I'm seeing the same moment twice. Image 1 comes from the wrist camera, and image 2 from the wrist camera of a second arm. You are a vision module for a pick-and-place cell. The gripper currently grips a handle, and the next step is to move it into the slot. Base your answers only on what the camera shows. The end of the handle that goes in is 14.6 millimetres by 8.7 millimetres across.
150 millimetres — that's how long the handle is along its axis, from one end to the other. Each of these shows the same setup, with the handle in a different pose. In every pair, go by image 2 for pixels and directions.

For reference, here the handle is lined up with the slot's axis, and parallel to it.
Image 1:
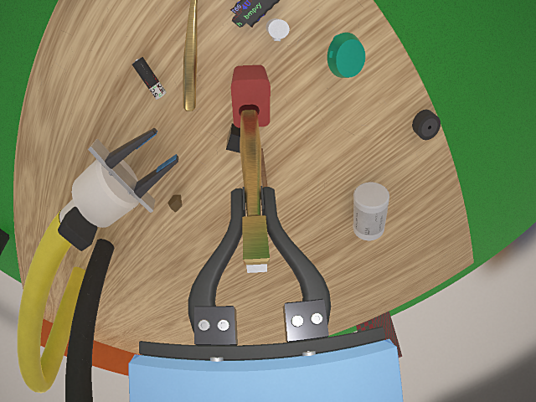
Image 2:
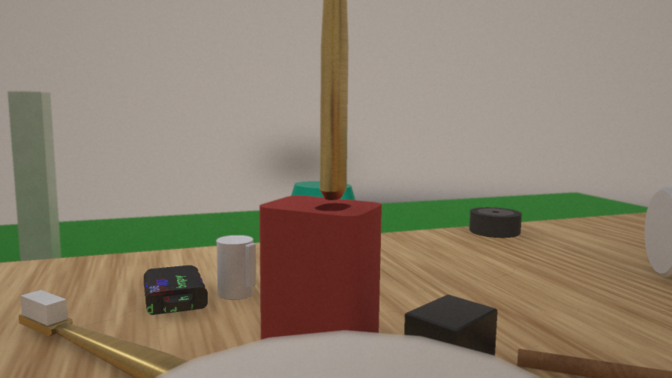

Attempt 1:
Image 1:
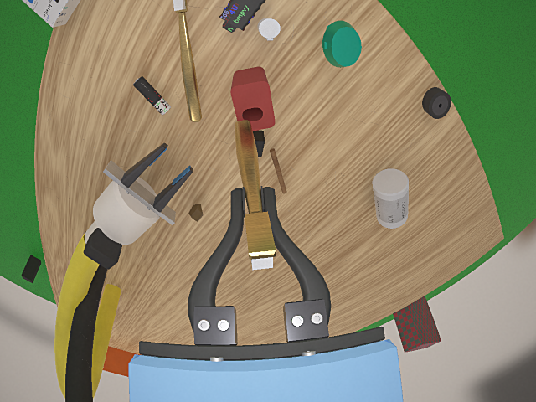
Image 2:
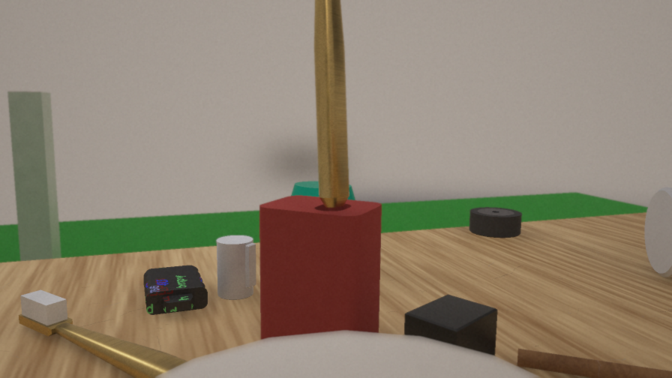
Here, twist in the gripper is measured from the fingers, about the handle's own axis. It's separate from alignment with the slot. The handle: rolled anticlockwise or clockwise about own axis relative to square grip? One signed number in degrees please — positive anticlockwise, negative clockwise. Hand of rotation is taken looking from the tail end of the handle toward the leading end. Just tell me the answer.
0

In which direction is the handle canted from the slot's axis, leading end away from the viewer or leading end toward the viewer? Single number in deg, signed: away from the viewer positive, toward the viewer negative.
-6

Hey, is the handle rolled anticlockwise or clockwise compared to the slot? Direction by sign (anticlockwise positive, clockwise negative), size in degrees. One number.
-9
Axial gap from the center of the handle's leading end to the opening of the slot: 2 mm

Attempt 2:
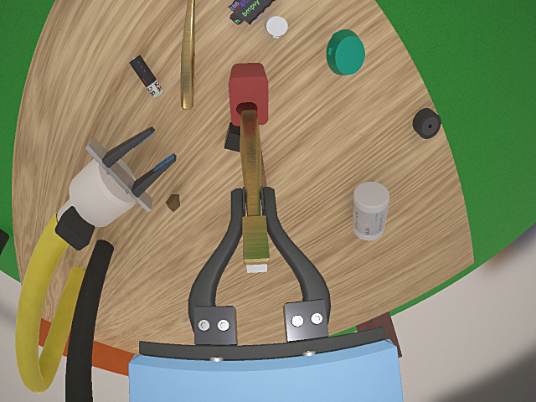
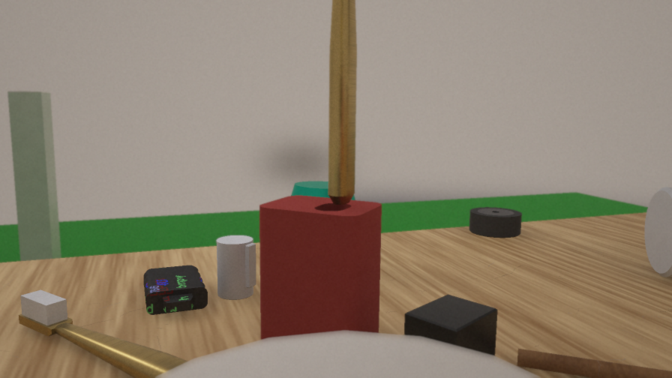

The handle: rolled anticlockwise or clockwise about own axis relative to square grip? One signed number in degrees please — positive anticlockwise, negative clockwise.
0

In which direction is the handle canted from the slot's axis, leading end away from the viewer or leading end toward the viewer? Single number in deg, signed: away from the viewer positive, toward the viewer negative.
0

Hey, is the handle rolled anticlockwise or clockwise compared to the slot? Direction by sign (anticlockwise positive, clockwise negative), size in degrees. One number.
0
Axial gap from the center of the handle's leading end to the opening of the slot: 2 mm

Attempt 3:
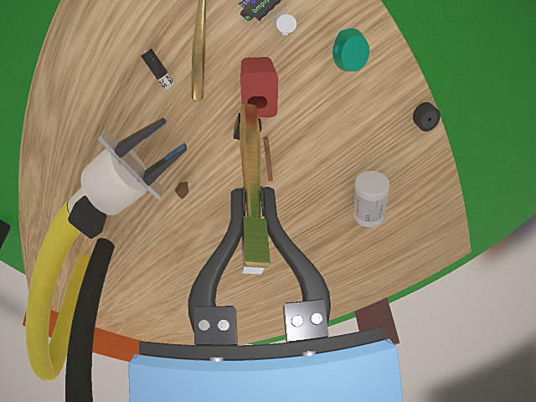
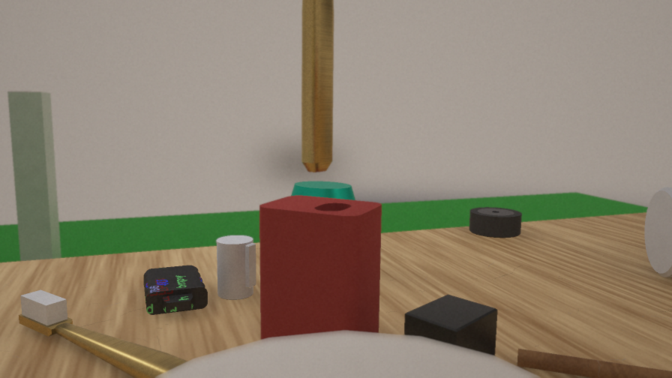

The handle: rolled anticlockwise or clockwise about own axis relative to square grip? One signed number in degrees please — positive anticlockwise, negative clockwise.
-13

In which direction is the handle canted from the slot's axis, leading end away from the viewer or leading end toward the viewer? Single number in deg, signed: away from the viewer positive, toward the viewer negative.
0

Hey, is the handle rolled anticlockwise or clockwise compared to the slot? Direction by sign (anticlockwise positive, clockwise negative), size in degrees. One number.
-13
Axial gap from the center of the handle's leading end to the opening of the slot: 16 mm

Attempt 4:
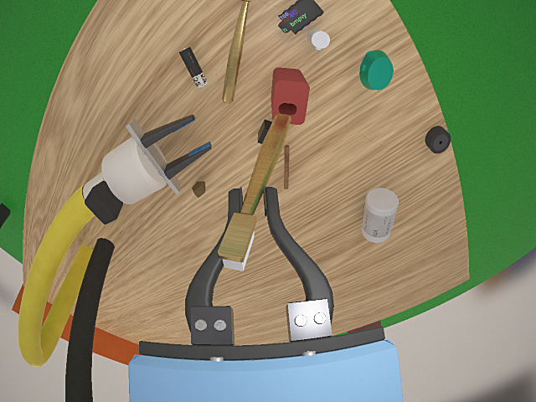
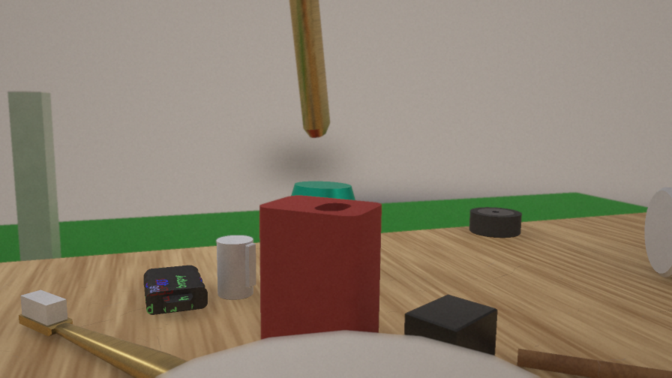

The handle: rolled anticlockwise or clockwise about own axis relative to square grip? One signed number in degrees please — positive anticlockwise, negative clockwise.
0

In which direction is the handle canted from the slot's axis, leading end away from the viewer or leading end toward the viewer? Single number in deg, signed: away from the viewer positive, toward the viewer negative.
+11

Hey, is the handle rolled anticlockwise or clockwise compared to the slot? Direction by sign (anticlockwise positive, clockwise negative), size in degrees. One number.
+4
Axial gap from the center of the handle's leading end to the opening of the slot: 30 mm
